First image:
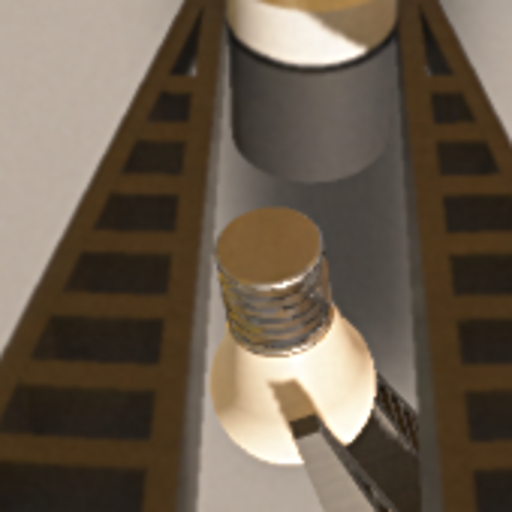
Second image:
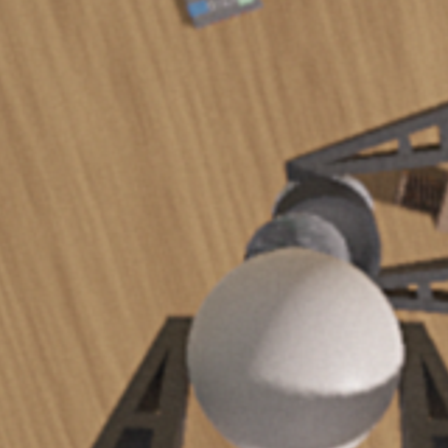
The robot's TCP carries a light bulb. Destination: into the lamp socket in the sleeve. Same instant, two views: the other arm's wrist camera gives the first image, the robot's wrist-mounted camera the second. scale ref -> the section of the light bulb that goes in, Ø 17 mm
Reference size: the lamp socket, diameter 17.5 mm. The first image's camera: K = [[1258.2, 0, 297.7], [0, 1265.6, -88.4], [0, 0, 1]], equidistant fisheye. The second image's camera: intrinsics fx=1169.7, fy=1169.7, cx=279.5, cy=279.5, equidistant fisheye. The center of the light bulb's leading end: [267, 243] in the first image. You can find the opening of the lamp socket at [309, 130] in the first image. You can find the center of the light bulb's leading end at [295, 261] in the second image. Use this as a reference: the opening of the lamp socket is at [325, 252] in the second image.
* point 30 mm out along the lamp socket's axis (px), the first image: [307, 281]
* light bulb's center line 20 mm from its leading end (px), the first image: [282, 327]
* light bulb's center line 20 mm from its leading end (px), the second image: [295, 311]
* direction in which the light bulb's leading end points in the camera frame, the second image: [0.02, -0.37, 0.93]
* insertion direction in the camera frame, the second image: [0.02, -0.27, 0.96]
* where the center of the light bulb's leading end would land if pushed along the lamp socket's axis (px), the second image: [296, 224]
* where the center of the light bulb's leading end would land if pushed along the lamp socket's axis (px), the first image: [266, 109]

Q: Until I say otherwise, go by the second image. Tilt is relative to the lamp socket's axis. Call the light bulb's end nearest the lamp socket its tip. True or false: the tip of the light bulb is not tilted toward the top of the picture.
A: False

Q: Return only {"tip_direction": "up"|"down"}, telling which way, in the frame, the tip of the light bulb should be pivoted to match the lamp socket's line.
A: {"tip_direction": "down"}

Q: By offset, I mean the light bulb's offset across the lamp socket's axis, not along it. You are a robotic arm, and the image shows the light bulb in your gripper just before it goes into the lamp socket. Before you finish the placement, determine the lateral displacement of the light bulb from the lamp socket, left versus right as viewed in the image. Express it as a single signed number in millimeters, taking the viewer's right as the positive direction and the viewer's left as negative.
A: -5.1 mm

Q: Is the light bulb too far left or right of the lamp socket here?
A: left

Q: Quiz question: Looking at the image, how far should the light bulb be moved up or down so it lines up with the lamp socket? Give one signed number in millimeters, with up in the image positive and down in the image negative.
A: -5.2 mm

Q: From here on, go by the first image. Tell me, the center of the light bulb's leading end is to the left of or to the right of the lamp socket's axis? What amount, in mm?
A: 5.9 mm left
